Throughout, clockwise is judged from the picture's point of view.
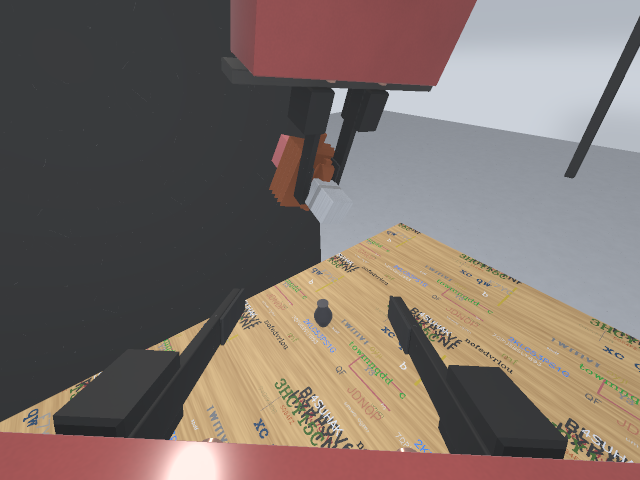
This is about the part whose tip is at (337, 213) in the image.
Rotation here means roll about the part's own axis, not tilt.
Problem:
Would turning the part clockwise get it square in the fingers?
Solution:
No

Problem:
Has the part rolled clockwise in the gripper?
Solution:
Yes
